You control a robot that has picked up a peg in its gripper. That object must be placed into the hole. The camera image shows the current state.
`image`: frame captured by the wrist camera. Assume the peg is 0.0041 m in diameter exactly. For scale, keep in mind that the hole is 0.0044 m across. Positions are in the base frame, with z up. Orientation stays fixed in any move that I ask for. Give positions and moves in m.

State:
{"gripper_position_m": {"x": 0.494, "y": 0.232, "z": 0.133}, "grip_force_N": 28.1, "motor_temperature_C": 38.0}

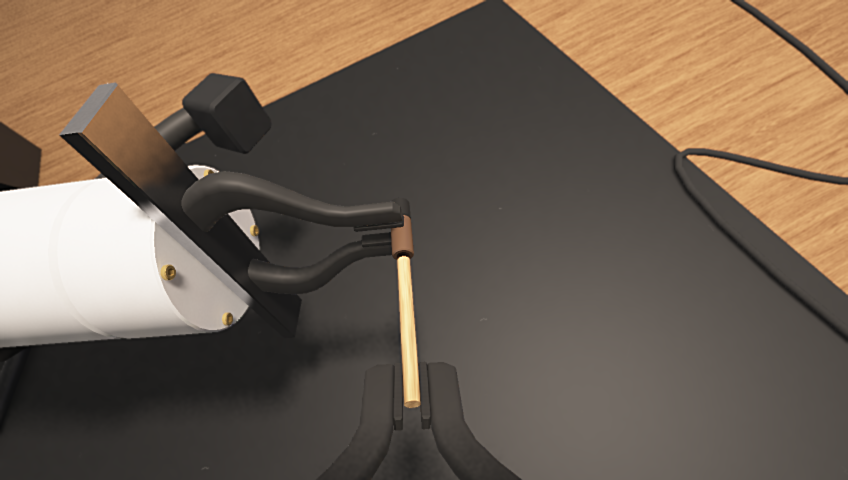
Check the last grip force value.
28.1 N

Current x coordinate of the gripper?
0.494 m
